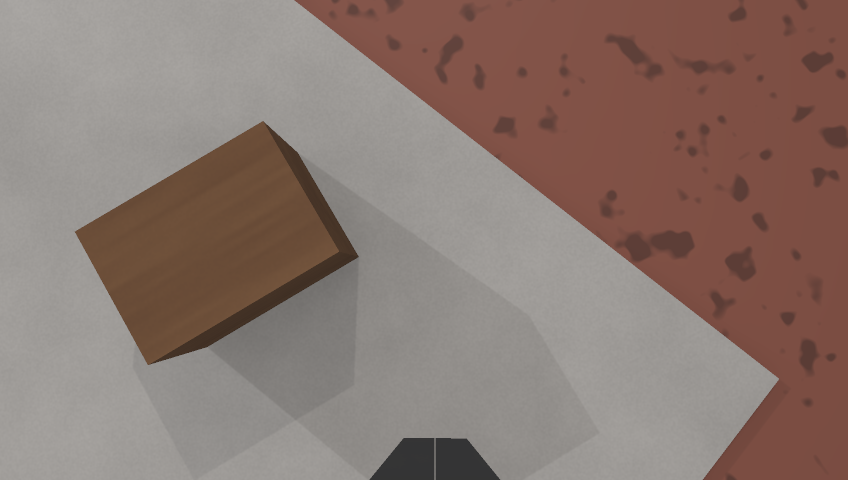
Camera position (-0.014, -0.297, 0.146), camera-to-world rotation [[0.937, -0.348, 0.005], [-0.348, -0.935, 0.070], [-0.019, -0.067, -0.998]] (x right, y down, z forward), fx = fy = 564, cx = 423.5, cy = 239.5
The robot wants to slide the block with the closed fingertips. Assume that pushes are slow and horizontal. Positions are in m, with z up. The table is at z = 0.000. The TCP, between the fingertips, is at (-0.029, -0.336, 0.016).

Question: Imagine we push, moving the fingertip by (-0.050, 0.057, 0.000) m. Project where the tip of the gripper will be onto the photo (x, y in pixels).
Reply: (144, 302)

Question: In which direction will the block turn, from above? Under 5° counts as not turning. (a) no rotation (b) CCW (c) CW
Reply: c
